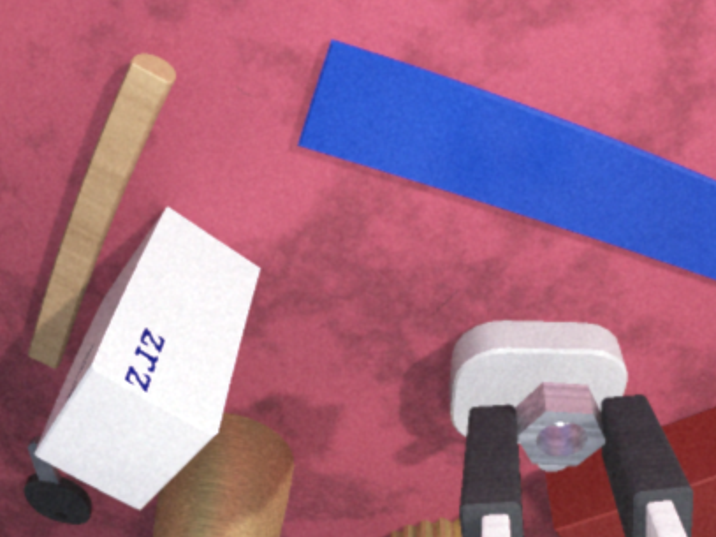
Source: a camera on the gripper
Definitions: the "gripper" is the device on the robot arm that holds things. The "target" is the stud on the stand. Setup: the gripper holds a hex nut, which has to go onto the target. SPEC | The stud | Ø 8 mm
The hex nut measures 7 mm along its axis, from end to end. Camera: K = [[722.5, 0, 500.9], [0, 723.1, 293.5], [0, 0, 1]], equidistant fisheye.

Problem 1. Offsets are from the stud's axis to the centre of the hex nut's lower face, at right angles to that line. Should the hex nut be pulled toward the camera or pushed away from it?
pushed
